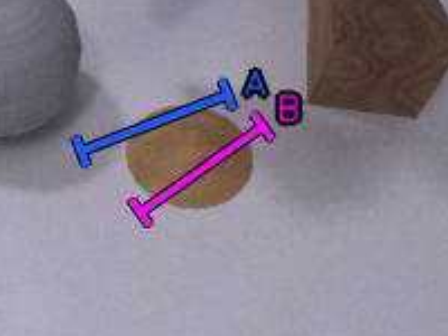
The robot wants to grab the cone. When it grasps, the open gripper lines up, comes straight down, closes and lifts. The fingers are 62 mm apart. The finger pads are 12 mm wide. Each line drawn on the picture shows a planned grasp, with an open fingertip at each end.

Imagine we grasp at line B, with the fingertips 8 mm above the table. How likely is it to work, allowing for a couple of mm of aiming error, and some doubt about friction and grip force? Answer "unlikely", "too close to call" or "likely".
unlikely
